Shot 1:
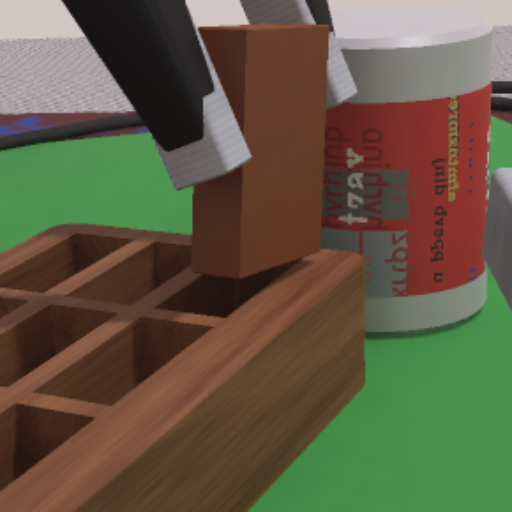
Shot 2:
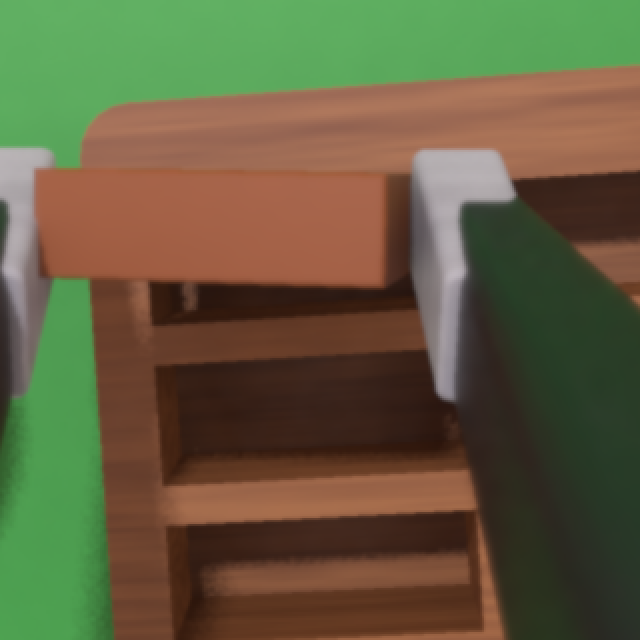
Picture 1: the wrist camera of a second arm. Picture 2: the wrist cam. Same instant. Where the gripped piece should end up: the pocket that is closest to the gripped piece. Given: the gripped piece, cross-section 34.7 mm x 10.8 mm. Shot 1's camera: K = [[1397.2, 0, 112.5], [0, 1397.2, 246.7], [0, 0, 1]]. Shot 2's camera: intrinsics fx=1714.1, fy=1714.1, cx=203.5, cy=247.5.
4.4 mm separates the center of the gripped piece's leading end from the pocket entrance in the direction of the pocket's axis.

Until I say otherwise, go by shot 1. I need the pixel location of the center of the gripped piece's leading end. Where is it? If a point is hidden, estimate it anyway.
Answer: (258, 262)

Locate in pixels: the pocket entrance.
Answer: (231, 282)

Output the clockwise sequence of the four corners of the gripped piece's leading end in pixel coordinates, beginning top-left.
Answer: (191, 272), (274, 246), (320, 252), (239, 280)

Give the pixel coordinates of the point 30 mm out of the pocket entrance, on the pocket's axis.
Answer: (227, 139)

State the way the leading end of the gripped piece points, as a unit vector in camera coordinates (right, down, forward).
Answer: [-0.01, 0.98, 0.19]

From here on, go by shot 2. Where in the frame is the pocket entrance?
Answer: (302, 255)

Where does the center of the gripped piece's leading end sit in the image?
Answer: (285, 214)

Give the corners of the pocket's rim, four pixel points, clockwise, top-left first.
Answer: (142, 204), (455, 182), (463, 306), (151, 326)

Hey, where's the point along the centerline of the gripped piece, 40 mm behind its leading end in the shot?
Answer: (220, 224)

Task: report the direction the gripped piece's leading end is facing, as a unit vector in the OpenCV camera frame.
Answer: [0.21, -0.04, 0.98]

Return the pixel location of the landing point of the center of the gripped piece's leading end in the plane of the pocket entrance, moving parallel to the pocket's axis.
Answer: (286, 214)

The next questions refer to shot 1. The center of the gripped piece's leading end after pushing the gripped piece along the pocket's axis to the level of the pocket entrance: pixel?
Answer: (258, 282)

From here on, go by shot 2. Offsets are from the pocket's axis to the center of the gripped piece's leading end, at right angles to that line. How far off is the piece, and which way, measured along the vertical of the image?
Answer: 5.2 mm toward the top

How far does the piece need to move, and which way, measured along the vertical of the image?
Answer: 5.2 mm toward the bottom

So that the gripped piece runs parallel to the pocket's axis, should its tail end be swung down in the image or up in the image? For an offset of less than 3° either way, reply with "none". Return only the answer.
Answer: none

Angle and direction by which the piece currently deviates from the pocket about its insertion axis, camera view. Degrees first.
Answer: 4.9° clockwise

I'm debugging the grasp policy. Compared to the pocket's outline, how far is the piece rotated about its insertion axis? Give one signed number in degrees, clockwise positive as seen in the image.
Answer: 4.9°

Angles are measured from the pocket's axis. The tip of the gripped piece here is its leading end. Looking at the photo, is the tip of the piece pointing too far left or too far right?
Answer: It's pointing too far right.

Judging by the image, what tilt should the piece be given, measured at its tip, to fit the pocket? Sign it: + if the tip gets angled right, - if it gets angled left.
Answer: -7.4°
